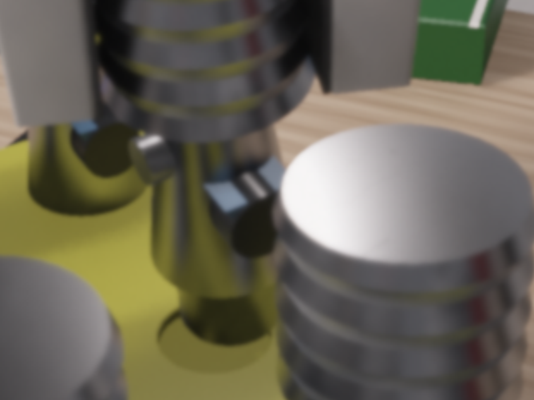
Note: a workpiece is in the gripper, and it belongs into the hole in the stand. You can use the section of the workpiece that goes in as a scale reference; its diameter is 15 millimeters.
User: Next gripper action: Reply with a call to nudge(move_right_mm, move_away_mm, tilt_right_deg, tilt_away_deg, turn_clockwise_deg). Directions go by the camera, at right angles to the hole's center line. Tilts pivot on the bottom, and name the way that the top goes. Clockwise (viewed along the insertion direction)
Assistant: nudge(-2.7, -0.4, 2, 6, 0)
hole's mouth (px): (214, 334)
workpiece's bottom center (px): (231, 310)
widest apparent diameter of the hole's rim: 113 px
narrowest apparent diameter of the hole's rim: 73 px
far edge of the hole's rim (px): (212, 299)
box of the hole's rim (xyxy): [157, 299, 270, 372]
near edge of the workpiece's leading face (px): (234, 346)
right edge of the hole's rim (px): (270, 332)
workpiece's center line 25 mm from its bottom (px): (218, 180)
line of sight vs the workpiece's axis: 44 deg
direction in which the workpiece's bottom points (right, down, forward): [0.13, 0.74, 0.66]
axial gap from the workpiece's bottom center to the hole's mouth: 4.2 mm
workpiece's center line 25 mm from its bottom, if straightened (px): (225, 167)
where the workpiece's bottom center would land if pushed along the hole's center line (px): (232, 332)
